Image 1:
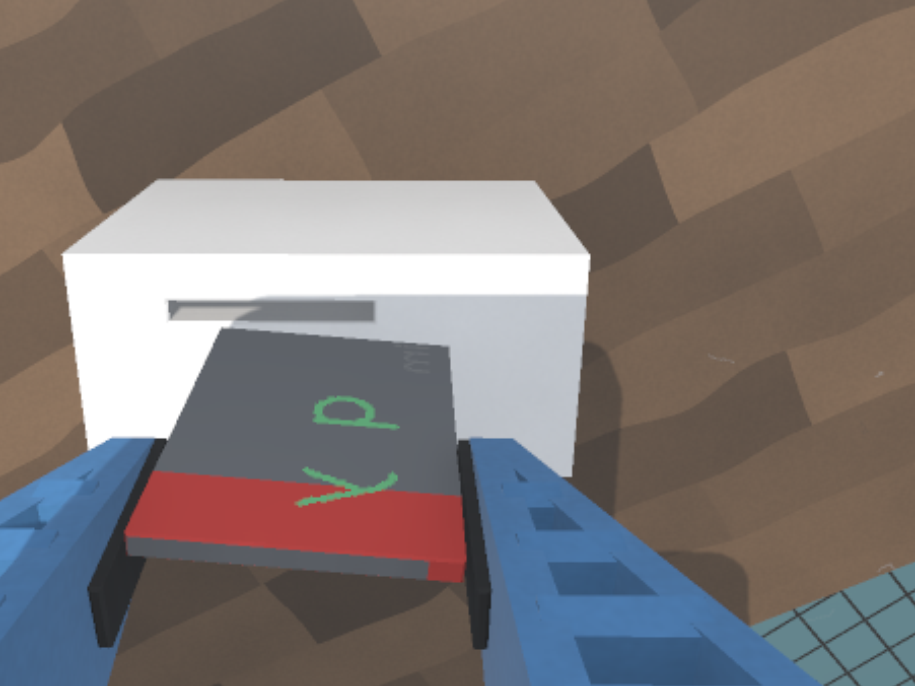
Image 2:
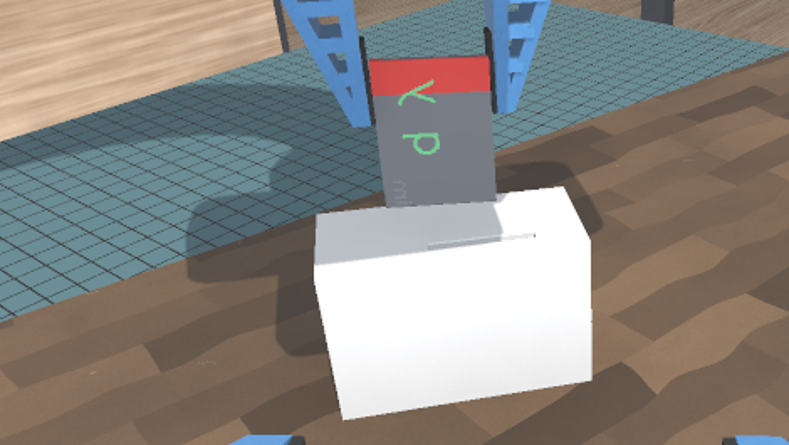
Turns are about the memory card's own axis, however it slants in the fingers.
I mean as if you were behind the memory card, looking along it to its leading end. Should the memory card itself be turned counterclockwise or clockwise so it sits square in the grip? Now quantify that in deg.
Counterclockwise, 5 deg
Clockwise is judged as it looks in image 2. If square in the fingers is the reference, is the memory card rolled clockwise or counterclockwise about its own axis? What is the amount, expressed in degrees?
Clockwise, 5 deg
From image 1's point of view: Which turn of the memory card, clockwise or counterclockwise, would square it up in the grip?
Counterclockwise
